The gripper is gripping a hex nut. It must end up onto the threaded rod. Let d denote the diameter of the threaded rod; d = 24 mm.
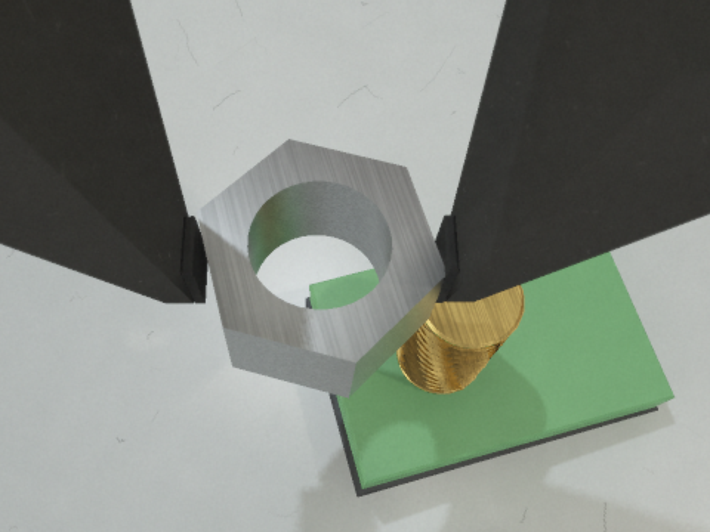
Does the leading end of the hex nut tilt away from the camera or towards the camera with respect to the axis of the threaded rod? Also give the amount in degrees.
towards, 5°
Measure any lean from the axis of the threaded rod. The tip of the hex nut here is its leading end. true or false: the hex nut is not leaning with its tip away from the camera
true
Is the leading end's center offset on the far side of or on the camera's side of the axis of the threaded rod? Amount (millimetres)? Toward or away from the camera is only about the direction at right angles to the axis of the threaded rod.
camera's side, 13.7 mm
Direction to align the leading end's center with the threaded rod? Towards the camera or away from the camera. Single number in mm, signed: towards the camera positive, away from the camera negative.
-13.7
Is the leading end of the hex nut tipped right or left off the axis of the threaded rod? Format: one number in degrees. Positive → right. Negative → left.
0
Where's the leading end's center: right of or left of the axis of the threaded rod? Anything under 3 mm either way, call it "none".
left
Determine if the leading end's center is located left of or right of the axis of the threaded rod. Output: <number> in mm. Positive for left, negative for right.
30.3
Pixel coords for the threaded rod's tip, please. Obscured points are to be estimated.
[470, 295]
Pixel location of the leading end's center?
[317, 291]
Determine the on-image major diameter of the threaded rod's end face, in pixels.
103 px
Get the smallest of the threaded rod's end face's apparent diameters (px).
93 px
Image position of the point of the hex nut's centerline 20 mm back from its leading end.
[319, 243]
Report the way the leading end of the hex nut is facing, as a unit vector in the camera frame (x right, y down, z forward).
[-0.03, 0.45, 0.89]
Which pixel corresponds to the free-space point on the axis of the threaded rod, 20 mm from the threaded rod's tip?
[490, 261]
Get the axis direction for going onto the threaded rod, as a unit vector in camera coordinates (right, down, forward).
[0.00, 0.38, 0.93]
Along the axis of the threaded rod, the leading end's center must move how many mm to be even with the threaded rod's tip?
14.4 mm
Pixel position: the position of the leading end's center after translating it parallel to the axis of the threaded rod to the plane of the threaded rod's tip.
[317, 313]
